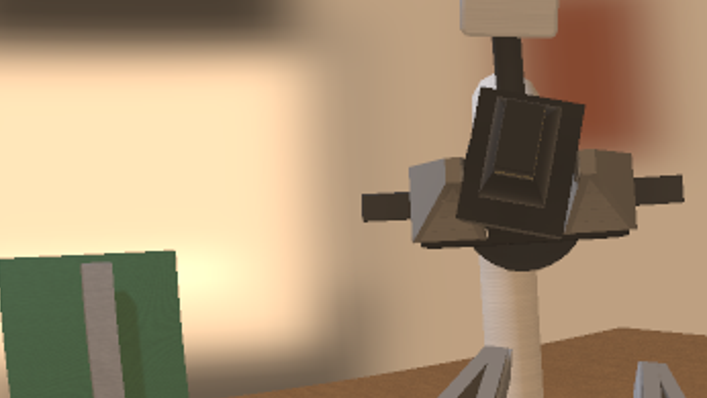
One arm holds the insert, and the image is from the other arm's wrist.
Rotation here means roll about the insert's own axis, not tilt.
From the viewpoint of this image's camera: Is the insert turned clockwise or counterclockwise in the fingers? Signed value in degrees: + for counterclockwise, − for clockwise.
-14
